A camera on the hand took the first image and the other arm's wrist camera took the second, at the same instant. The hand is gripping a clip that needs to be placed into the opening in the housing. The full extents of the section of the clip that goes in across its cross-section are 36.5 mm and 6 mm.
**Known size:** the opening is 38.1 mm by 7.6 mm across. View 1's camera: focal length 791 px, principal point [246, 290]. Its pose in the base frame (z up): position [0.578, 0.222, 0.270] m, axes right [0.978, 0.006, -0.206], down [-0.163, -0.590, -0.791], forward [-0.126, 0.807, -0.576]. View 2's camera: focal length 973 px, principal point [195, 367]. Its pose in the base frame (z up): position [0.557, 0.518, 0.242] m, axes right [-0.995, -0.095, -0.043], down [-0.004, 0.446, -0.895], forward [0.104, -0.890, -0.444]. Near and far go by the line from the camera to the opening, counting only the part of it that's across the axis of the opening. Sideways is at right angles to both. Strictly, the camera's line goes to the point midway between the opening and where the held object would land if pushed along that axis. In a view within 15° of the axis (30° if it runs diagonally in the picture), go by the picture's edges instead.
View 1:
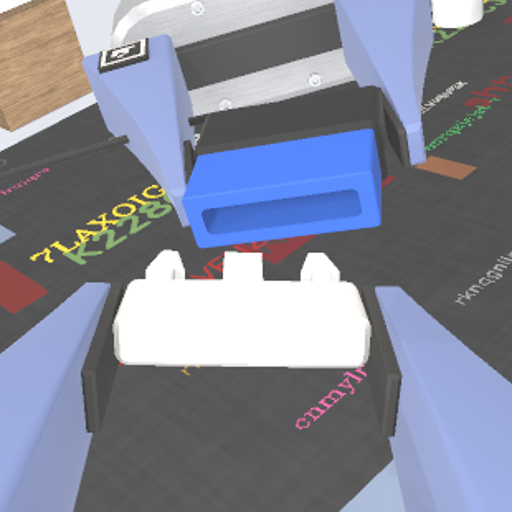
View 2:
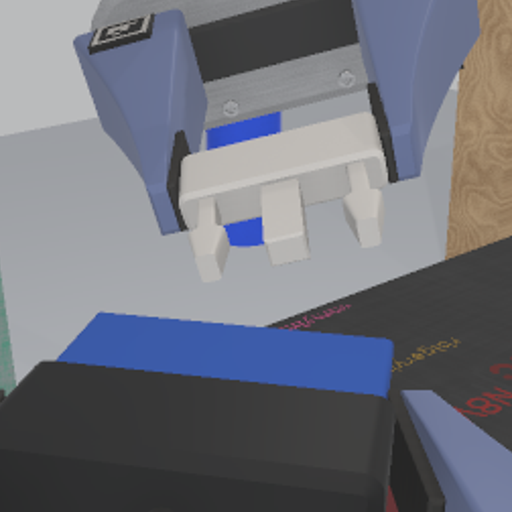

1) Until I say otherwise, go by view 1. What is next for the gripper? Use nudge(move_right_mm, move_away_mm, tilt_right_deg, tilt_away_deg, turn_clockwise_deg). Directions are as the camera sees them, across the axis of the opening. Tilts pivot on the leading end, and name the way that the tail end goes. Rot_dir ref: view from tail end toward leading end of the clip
nudge(5.5, 7.5, -5, 20, -14)

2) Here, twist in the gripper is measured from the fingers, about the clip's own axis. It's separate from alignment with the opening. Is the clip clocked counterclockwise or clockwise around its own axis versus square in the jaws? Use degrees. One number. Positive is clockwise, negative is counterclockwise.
0
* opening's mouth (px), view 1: [280, 212]
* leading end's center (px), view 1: [242, 265]
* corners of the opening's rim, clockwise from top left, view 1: [199, 210], [357, 188], [362, 215], [208, 235]
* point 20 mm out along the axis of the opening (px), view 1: [270, 264]
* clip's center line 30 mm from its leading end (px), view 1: [242, 326]
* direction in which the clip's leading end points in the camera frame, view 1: [0.00, -0.36, 0.93]
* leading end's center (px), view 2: [287, 250]
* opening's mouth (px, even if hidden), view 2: [239, 369]
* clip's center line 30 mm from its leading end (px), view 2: [280, 166]
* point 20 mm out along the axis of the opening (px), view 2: [262, 321]
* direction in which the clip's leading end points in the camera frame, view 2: [-0.02, 0.66, -0.75]
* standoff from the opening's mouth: 32.0 mm
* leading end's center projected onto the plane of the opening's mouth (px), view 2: [253, 316]
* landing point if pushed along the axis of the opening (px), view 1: [262, 181]
